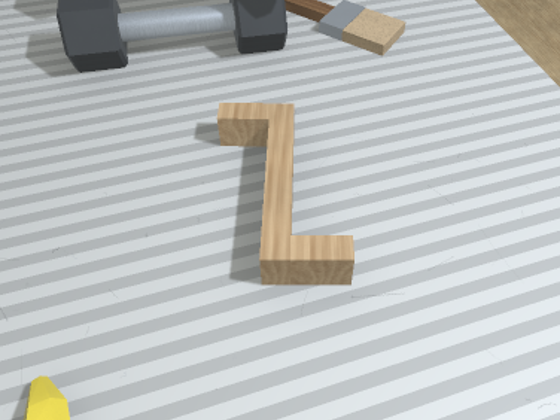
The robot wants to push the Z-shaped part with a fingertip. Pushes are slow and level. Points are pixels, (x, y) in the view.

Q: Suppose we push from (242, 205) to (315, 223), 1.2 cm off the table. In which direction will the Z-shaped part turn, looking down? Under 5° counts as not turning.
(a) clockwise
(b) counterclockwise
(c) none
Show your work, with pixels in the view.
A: In the view, it goes mostly right.
The center of mass is at (279, 185).
The push's line passes below the center of mass.
Pushing right, below the center of mass, turns it counterclockwise.
Answer: b
